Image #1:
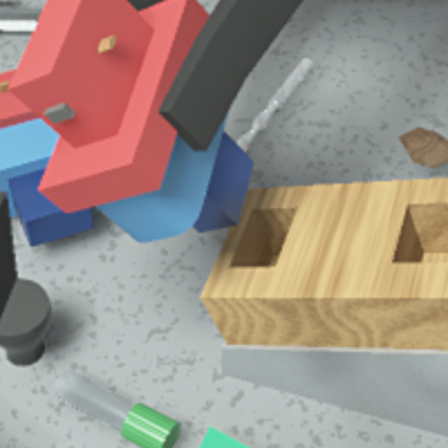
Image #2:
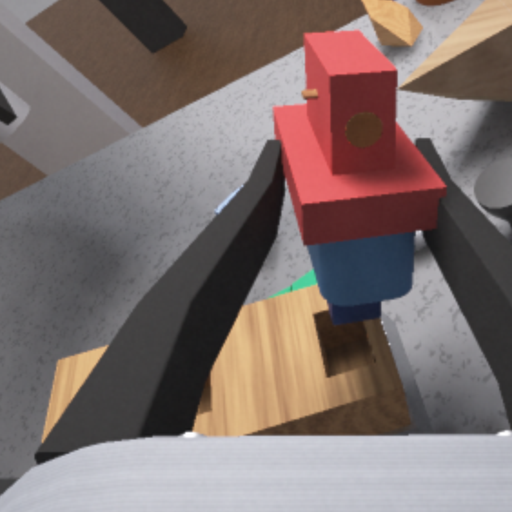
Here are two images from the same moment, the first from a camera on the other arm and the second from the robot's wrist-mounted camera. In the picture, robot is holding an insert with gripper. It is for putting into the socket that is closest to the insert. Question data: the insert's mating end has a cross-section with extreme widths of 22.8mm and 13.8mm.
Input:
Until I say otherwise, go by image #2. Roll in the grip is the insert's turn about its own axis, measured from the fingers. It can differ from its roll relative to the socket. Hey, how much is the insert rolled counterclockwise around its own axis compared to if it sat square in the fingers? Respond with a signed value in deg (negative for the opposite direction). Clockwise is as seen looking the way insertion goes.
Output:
12.4

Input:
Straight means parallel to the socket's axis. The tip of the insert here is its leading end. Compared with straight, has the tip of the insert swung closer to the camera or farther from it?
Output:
closer

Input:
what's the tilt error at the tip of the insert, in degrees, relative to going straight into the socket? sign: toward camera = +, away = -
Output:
+9.9°
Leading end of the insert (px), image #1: (228, 198)
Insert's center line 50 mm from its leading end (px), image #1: (117, 90)
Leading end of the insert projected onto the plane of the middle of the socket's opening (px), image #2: (357, 331)

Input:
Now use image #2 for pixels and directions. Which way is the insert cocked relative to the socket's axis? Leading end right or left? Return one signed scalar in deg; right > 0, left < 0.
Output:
-11.8
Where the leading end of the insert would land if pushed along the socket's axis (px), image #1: (248, 238)
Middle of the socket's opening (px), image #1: (263, 237)
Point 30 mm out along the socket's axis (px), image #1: (227, 163)
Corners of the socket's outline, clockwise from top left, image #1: (252, 209), (297, 207), (275, 267), (228, 267)

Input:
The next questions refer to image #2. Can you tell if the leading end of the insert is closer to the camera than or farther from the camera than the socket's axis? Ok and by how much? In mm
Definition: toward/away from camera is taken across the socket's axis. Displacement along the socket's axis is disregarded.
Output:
0 mm
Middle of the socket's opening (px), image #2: (342, 337)
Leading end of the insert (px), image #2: (348, 297)
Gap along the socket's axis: 17 mm

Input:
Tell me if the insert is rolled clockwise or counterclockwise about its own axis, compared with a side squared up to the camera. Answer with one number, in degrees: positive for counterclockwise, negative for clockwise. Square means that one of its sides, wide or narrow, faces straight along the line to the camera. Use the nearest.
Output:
12.1
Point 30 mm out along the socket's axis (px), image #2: (323, 274)
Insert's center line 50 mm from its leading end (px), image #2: (346, 143)

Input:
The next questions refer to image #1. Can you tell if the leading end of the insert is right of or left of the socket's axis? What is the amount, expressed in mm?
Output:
Left, 4 mm

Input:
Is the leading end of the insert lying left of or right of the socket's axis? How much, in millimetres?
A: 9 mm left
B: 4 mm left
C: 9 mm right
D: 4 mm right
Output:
B
